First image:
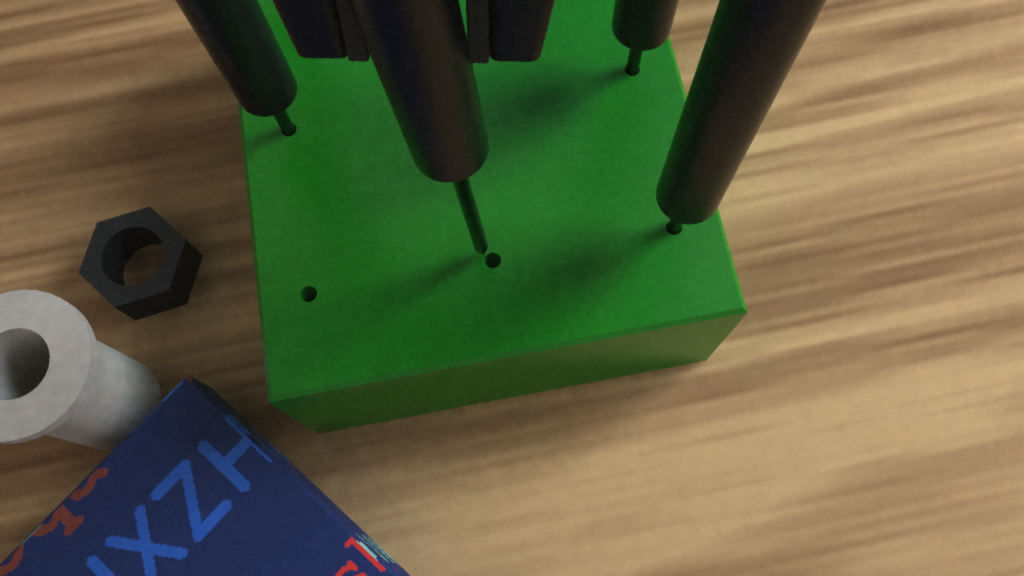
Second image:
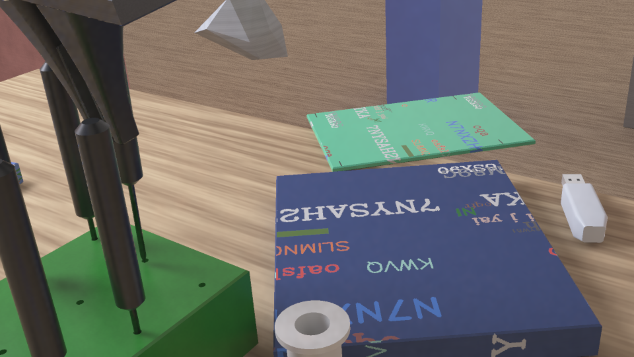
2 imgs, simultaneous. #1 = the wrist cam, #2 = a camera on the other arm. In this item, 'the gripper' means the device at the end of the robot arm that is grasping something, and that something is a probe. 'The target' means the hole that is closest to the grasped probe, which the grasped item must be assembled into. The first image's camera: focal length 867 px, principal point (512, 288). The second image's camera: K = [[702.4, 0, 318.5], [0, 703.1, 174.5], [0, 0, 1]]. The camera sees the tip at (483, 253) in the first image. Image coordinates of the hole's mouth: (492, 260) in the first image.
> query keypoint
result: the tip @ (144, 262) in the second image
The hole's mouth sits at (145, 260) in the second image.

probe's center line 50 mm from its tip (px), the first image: (421, 54)
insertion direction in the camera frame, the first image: [0.02, 0.31, 0.95]
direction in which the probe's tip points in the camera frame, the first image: [0.08, 0.31, 0.95]
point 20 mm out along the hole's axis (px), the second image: (134, 208)
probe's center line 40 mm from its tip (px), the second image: (125, 155)
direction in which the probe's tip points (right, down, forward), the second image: [0.02, 0.87, 0.49]
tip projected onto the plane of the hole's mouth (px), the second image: (144, 263)
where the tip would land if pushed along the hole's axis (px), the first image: (483, 253)

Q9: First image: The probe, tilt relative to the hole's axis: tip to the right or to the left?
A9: right

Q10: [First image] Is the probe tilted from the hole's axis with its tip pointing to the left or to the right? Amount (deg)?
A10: right, 3.3°

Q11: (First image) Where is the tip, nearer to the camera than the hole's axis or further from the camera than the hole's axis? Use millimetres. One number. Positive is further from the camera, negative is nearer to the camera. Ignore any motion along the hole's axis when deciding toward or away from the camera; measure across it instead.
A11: 1

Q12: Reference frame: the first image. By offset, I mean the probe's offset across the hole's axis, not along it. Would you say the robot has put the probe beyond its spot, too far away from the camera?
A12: Yes

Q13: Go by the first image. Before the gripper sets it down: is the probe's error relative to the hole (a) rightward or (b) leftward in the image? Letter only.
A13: b

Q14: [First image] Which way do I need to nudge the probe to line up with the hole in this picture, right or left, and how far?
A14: Right, 1 mm

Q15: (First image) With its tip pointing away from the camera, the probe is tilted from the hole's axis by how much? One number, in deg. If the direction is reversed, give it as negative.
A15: -0.6
